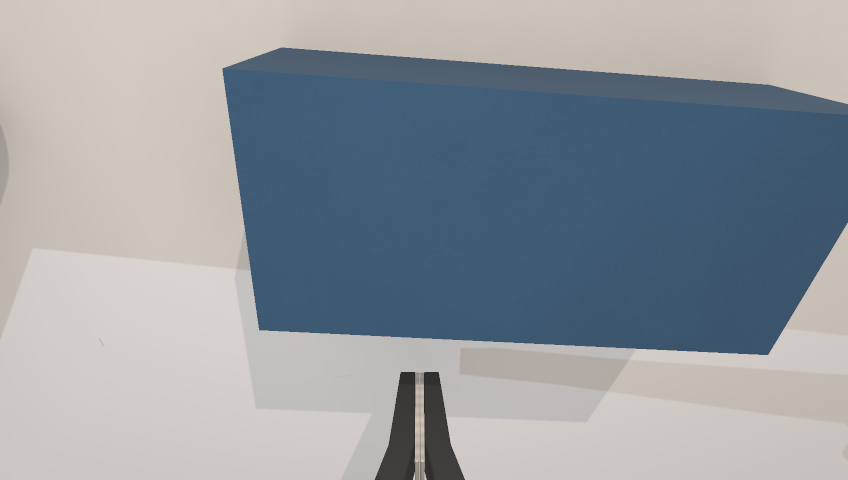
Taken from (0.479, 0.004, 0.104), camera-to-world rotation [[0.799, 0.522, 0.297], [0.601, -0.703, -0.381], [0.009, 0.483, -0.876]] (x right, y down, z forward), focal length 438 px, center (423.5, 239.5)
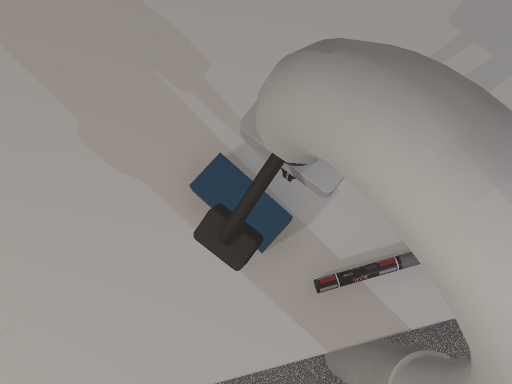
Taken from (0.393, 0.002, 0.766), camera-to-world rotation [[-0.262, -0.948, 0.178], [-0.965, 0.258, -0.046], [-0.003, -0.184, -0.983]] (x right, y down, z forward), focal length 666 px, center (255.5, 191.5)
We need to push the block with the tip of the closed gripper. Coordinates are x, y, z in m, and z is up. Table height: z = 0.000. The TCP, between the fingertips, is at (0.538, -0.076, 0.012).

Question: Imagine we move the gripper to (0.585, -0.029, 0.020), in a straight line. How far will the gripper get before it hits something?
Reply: All the way
